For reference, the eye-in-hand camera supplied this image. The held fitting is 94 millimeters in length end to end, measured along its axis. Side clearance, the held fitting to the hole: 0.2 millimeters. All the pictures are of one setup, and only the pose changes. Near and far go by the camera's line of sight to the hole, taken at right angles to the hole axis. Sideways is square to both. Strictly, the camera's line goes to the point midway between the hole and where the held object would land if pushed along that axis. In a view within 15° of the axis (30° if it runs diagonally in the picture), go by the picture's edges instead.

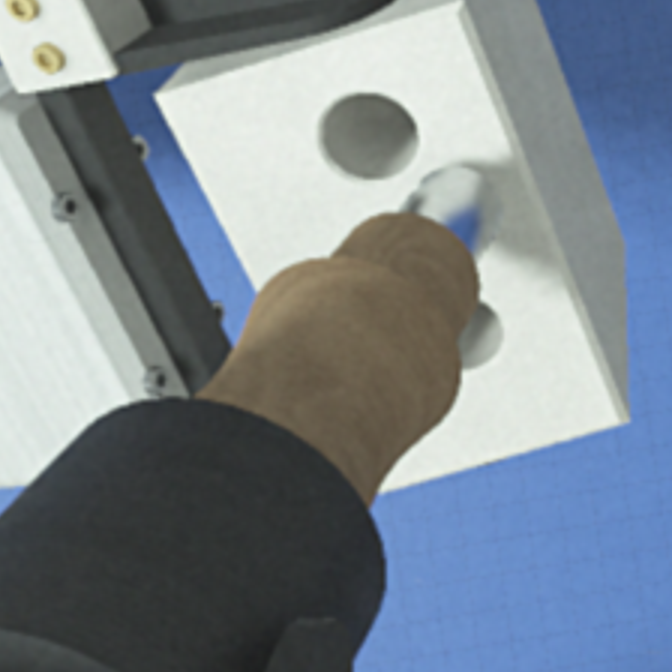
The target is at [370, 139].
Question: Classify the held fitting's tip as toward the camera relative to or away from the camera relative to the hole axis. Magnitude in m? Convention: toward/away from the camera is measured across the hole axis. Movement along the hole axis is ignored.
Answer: away, 0.0047 m
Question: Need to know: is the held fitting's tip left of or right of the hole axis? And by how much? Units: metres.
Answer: right, 0.0147 m
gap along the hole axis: 0.0021 m

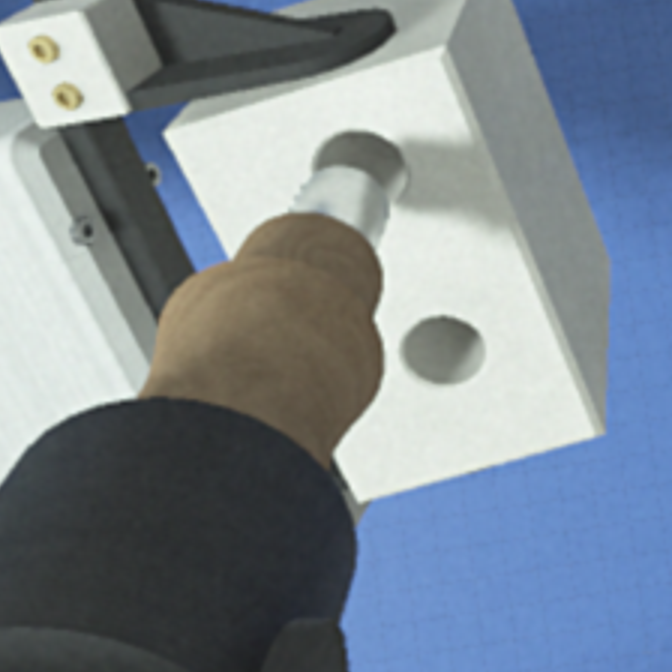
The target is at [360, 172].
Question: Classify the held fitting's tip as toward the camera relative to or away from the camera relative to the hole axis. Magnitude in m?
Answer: 0.0000 m
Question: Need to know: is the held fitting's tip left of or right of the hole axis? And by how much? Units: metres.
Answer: 0.0000 m
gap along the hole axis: 0.0114 m

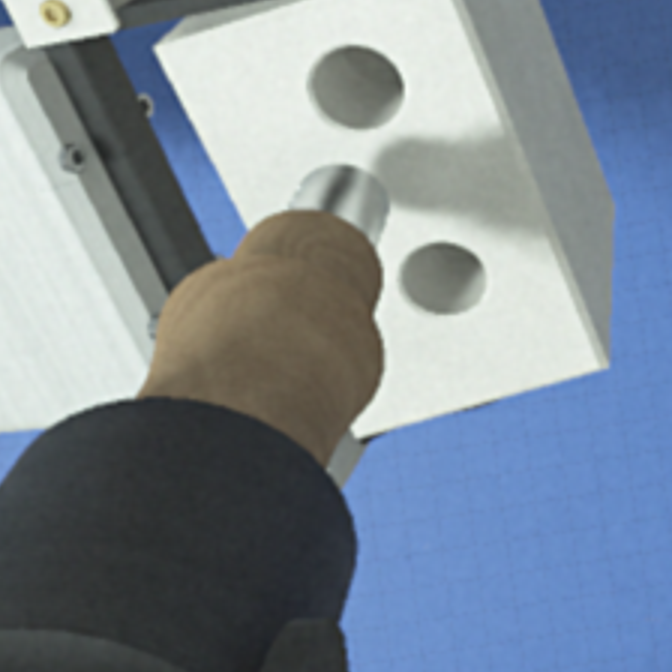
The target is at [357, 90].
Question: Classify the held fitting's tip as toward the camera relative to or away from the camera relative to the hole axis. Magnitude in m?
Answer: away, 0.0117 m
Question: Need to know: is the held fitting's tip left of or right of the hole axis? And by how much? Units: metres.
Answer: right, 0.0056 m
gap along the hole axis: 0.0110 m

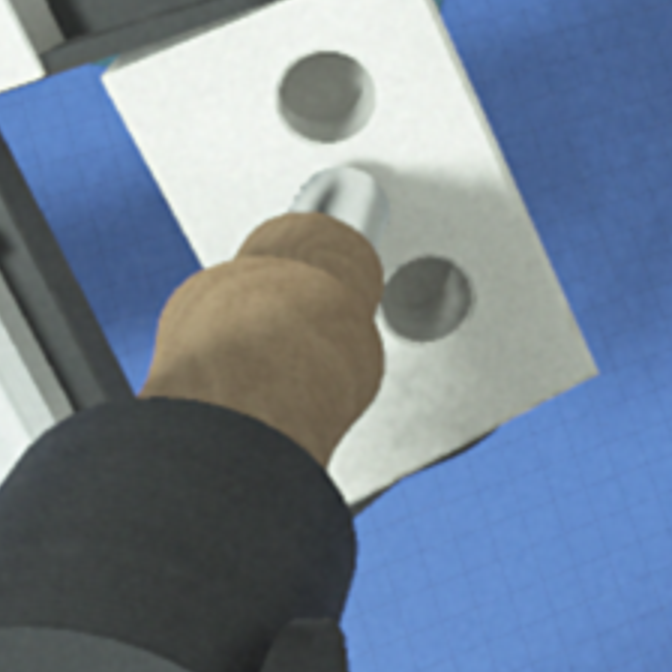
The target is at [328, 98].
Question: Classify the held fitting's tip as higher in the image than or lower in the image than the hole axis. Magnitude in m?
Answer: lower, 0.0152 m
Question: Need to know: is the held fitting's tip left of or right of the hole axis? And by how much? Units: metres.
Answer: right, 0.0011 m
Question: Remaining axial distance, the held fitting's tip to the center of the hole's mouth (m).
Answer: Hard to tell from nearly end-on: probably 0.0000 to 0.0080 m. A look from the side would settle it.

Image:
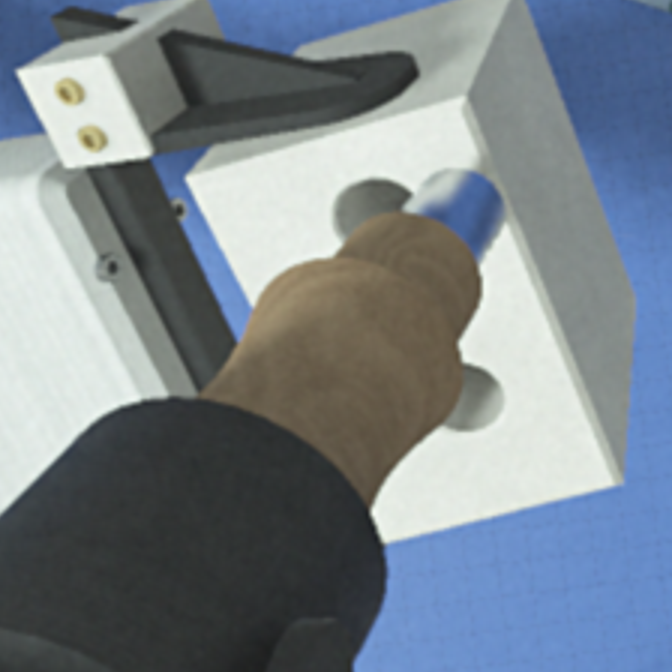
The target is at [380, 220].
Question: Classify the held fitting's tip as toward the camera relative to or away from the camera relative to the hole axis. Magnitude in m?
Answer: toward, 0.0120 m
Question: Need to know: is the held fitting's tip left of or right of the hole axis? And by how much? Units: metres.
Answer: right, 0.0101 m
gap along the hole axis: 0.0085 m

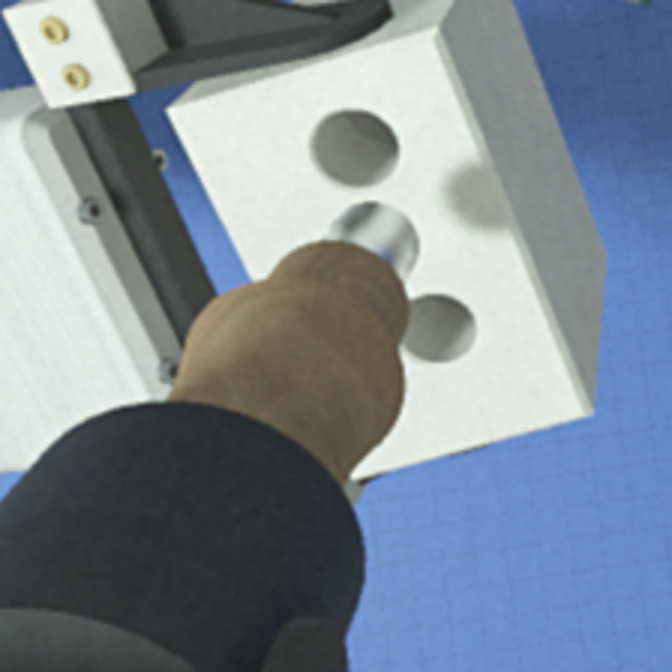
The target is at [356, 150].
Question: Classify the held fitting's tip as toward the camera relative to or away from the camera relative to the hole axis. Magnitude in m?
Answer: away, 0.0026 m
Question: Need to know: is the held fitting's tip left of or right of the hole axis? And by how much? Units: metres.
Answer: right, 0.0088 m
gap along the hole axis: 0.0182 m

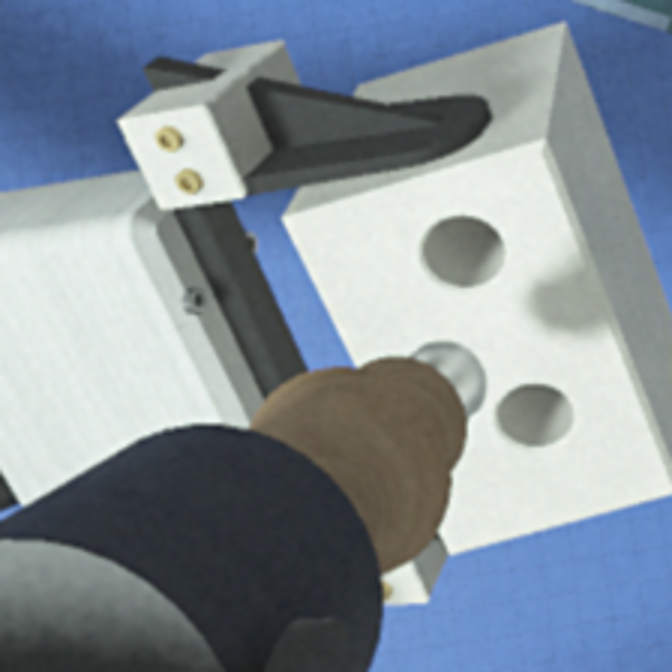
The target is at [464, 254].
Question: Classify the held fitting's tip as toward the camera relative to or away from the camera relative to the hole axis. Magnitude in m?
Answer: away, 0.0083 m
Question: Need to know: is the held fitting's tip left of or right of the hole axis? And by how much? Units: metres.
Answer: right, 0.0020 m
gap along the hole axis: 0.0235 m

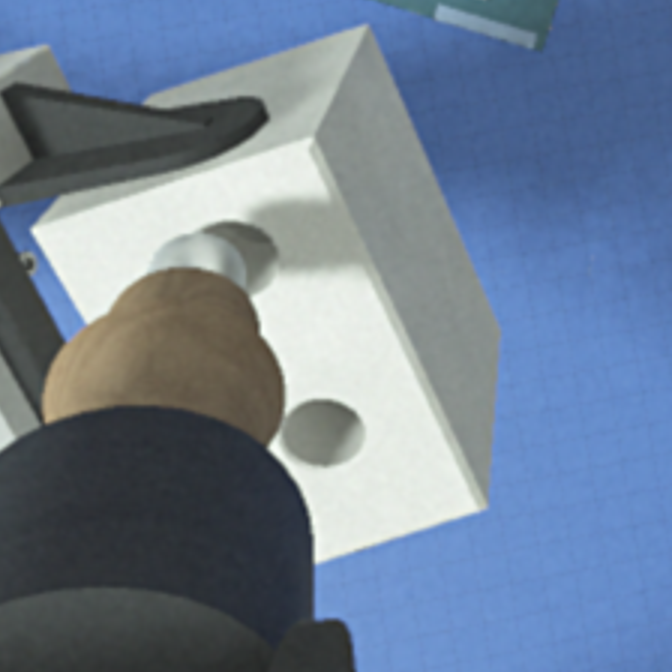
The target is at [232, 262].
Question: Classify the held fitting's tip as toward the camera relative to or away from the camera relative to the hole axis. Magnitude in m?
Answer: toward, 0.0031 m
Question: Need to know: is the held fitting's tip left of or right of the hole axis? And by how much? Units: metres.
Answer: left, 0.0036 m
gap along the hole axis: 0.0123 m
